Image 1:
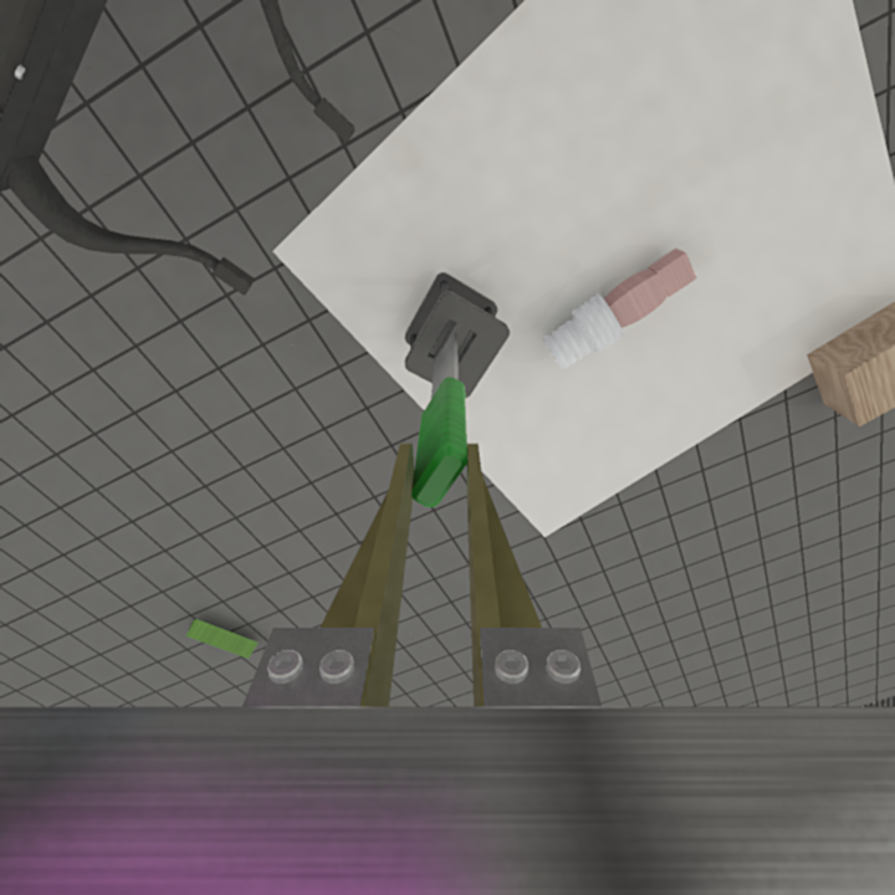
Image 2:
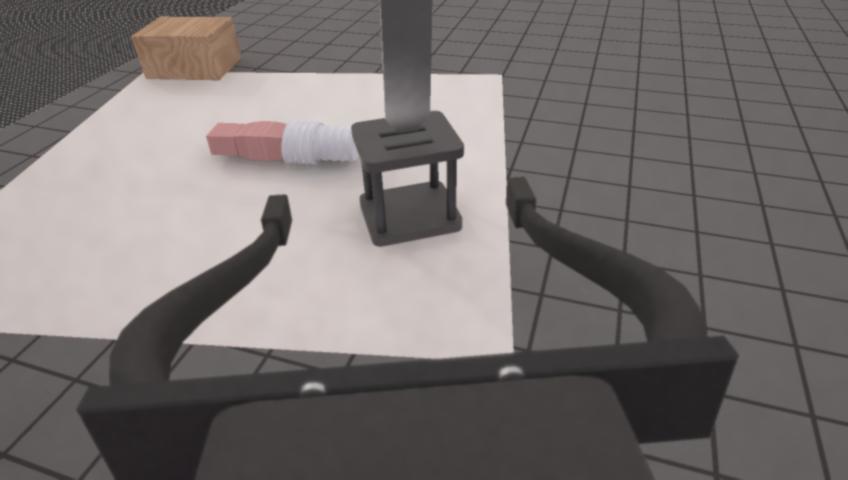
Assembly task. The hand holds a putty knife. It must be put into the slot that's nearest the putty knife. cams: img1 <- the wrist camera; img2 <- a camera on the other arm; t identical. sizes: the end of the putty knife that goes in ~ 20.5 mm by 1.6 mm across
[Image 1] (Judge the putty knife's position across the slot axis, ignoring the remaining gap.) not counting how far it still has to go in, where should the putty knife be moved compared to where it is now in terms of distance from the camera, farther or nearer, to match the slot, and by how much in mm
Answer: nearer, 1 mm
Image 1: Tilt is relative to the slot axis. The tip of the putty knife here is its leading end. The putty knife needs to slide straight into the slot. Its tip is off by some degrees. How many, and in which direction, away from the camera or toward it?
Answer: 3.0 degrees, away from the camera.
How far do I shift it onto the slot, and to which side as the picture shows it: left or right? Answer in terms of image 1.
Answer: 1 mm to the left
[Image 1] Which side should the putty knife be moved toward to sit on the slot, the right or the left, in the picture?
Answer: left
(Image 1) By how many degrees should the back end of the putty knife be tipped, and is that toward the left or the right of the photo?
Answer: 4.2°, toward the right.
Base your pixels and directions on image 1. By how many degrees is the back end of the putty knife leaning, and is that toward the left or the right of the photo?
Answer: 4.2°, toward the left.
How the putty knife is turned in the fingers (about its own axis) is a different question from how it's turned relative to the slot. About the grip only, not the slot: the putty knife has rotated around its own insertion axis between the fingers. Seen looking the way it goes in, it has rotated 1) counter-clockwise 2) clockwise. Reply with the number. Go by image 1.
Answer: 2
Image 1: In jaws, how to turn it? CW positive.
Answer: -30.8°
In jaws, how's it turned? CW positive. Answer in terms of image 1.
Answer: +30.8°
